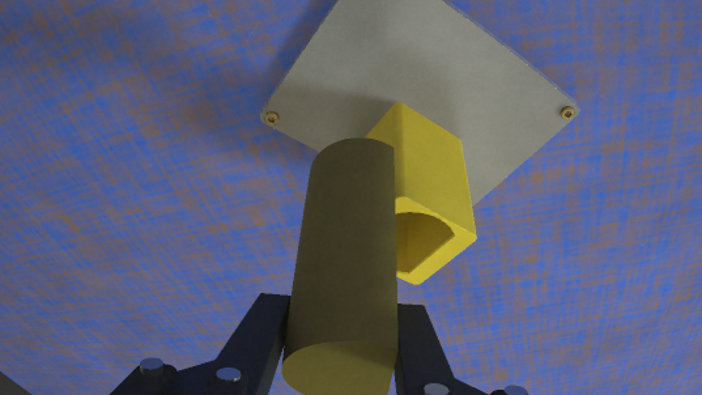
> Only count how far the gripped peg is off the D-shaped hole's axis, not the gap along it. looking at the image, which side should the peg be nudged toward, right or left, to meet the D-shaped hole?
right
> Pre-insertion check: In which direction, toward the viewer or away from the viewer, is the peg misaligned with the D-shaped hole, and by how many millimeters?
Toward the viewer, 37 mm
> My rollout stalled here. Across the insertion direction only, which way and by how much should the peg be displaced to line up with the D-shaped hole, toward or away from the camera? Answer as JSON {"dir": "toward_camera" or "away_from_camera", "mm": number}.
{"dir": "away_from_camera", "mm": 37}
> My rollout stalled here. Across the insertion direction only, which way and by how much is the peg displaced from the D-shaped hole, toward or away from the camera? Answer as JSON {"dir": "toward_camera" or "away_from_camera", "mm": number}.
{"dir": "toward_camera", "mm": 37}
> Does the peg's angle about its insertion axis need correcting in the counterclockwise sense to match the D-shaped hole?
No.
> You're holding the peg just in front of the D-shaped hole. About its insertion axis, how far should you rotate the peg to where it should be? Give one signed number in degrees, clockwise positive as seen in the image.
+30°
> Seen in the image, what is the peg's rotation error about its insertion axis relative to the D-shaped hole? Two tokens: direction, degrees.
anticlockwise 30
